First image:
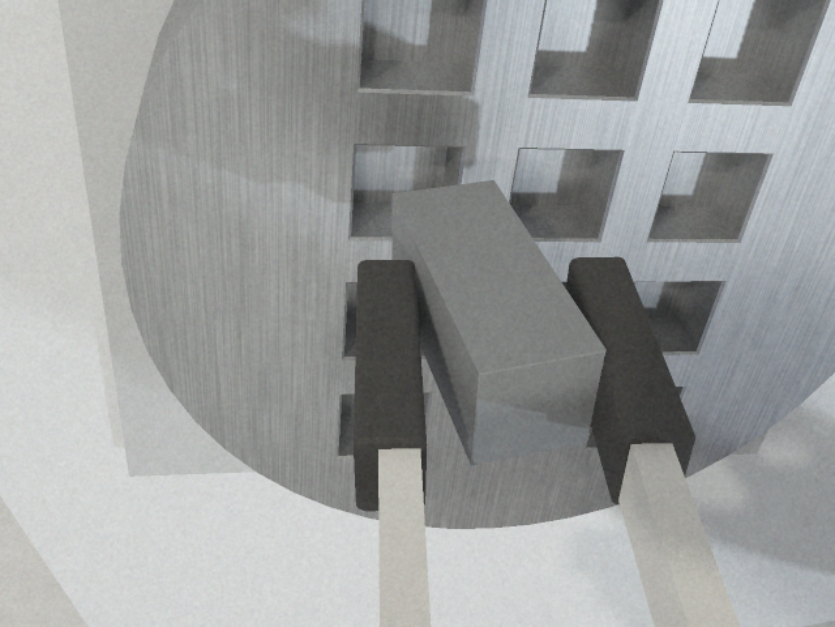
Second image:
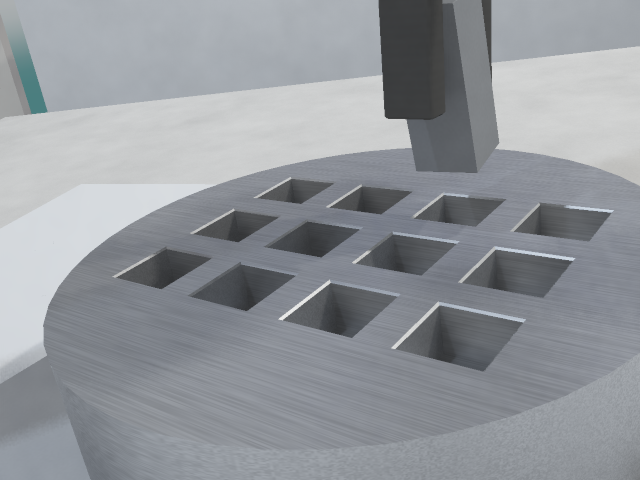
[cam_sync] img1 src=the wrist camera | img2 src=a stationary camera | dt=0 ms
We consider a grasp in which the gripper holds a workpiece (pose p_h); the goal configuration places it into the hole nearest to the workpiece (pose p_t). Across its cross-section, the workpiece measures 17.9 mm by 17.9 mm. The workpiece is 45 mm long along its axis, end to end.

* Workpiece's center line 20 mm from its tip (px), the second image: [447, 90]
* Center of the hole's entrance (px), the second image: [458, 208]
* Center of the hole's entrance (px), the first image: [405, 194]
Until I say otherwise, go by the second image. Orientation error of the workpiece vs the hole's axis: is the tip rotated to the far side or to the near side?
Far side
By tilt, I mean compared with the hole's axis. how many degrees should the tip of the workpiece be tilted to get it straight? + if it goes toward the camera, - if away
+7°
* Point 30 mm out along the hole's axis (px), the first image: [428, 287]
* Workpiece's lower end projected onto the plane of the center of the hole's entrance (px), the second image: [462, 214]
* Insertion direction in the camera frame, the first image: [-0.13, -0.61, 0.78]
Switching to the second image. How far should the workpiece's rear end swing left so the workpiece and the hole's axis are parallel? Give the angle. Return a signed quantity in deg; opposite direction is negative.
-4
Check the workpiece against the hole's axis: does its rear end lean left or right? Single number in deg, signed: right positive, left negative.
-4
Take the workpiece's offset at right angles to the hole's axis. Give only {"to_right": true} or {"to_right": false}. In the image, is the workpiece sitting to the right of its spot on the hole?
{"to_right": true}
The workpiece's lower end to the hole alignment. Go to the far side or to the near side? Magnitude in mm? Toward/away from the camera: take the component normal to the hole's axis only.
Far side, 5 mm
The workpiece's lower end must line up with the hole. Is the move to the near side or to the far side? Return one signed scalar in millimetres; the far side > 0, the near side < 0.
5
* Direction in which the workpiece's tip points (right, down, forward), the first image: [-0.27, -0.61, 0.74]
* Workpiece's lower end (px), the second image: [458, 157]
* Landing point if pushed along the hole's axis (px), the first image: [427, 180]
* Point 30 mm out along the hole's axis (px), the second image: [451, 109]
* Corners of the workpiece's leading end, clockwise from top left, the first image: [391, 192], [493, 179], [486, 264], [392, 278]
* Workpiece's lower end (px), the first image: [441, 230]
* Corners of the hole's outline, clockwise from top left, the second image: [412, 217], [443, 193], [504, 199], [474, 225]
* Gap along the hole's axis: 17 mm
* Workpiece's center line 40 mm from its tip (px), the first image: [523, 384]
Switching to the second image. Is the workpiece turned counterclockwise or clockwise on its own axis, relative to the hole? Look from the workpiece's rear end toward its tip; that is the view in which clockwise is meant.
Counterclockwise
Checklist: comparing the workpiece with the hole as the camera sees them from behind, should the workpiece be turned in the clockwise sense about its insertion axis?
Yes
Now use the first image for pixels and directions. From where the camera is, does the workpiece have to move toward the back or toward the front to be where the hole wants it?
back
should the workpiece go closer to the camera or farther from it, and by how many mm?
farther from the camera, 2 mm
